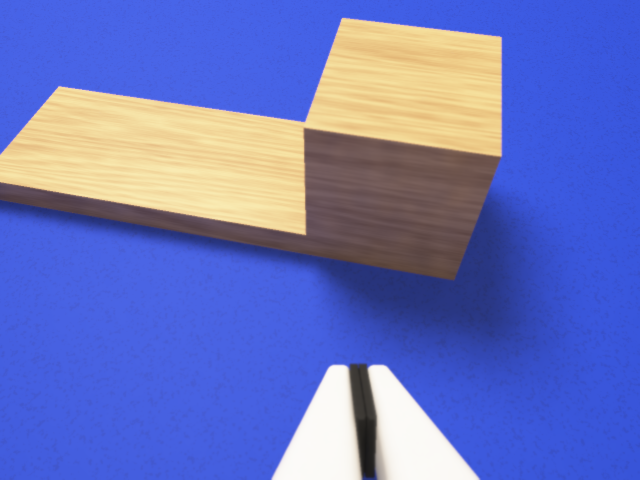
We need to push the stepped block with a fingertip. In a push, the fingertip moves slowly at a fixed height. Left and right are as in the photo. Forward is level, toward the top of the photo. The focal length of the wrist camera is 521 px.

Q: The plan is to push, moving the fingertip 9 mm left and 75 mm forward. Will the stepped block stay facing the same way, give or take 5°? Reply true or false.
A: true

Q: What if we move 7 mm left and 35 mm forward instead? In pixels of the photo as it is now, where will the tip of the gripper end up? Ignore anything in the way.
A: (326, 269)

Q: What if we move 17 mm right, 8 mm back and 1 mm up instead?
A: (432, 421)

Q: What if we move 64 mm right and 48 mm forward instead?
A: (566, 234)

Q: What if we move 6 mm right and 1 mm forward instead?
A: (382, 385)
